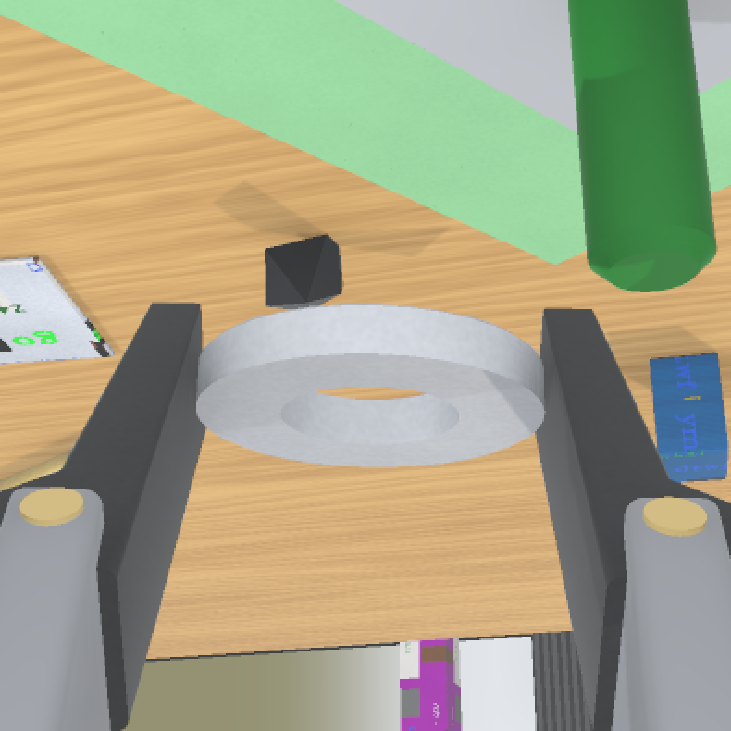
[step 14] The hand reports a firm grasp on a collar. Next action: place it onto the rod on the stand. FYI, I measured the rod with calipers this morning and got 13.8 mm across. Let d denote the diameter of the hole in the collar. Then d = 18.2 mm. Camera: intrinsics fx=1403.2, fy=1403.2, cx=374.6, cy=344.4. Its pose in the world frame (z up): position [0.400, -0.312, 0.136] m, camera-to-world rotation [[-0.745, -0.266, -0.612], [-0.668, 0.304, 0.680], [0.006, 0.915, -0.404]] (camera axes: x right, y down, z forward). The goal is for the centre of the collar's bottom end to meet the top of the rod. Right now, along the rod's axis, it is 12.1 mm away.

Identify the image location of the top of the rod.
(653, 272)

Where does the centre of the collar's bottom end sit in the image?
(370, 370)

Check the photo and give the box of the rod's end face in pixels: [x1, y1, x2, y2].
[607, 251, 699, 292]

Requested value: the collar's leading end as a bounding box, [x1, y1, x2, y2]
[199, 302, 542, 424]

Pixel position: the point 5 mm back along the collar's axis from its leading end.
(370, 416)

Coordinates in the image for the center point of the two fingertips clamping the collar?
(371, 370)

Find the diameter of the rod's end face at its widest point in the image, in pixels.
93

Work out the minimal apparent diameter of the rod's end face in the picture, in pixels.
40

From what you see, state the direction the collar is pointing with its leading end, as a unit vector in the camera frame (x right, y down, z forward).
[0.02, -0.93, 0.37]

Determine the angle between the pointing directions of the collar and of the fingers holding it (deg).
43

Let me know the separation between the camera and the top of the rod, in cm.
15.4 cm

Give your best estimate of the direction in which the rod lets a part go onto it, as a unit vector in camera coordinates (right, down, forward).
[-0.01, -0.91, 0.40]

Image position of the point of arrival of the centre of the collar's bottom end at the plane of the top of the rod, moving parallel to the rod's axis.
(370, 265)

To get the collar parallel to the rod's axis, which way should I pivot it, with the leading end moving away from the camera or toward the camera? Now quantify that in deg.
2° away

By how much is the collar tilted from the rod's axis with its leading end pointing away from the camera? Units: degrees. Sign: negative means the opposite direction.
-2

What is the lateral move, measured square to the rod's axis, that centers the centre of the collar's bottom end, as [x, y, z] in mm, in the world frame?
[-23.9, -18.8, 0.0]

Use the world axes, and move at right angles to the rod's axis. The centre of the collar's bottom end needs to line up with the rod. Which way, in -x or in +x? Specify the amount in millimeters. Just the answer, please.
23.9 mm -x

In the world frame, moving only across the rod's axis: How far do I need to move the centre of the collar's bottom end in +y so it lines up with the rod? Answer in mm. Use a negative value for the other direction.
-18.8

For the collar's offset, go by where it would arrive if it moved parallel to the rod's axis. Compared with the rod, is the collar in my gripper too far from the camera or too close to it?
It's too close to the camera.
